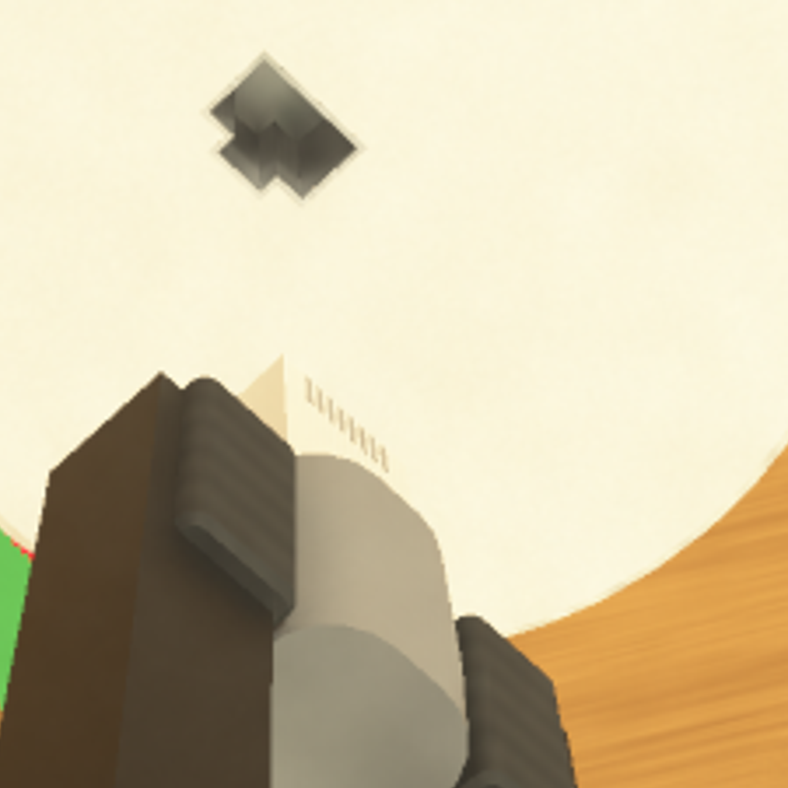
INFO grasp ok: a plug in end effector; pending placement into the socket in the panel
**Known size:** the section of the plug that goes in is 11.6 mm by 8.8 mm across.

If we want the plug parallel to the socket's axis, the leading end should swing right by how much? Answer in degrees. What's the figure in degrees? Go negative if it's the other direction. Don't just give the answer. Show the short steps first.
Leading end at (309, 441)
30 mm back along its center line: (329, 707)
If it were straight, that would be at (329, 707)
The difference has a component of 0.0 px left
At about 18.73 px/mm, that's 0.0 / 18.73 = 0.0 mm
Its rear end leans asin(0.0 / 30) = 0° that way
Answer: 0

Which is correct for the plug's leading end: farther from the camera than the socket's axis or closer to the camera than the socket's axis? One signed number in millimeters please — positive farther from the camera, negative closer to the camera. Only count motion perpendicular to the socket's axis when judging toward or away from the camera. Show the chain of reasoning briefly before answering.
Leading end at (309, 441), socket at (283, 130)
Gap along the axis ≈ 60.6 mm
Pushed straight in, it lands at (285, 128)
Its miss has a component of 1.3 px closer to the camera
Scale that way ≈ 10.23 px/mm
Offset = 1.3 / 10.23 = 0.1 mm
Answer: -0.1
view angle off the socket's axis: 20 degrees
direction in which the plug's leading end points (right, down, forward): [-0.03, -0.30, 0.95]
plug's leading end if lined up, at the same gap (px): (307, 443)
